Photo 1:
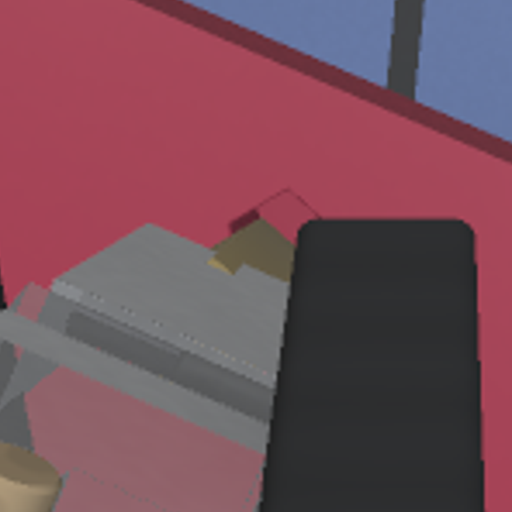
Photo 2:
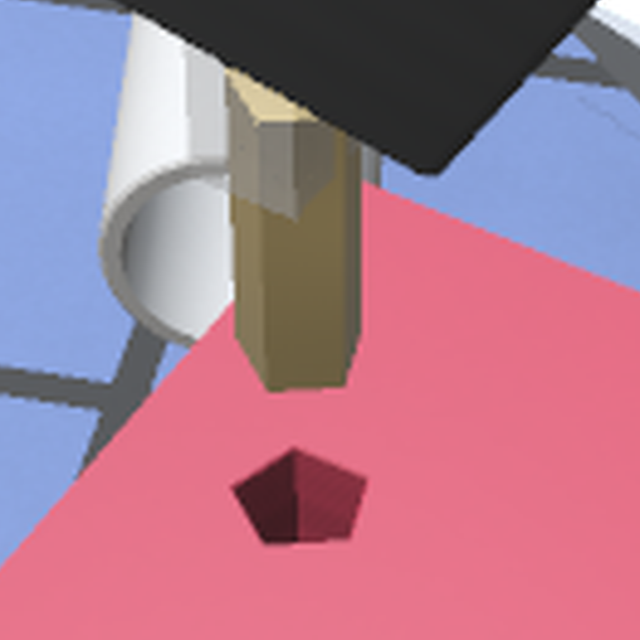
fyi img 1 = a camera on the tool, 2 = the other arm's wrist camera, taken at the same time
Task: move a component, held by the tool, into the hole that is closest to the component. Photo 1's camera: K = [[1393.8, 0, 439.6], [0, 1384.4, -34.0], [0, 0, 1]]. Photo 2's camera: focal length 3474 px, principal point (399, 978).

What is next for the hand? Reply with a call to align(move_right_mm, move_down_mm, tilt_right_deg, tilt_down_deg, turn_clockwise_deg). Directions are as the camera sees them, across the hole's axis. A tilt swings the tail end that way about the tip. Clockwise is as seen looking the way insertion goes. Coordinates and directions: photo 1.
align(0.2, -0.1, 0, 0, 0)
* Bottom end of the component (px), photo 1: (257, 274)
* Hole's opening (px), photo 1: (281, 247)
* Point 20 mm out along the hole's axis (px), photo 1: (230, 306)
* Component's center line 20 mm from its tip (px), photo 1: (185, 356)
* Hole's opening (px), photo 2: (301, 498)
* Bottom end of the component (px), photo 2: (301, 353)
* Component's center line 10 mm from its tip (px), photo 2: (297, 182)
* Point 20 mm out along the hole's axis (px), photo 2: (294, 171)
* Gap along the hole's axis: 9.6 mm
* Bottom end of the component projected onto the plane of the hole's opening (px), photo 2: (304, 501)
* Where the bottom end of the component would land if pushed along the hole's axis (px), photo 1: (278, 249)
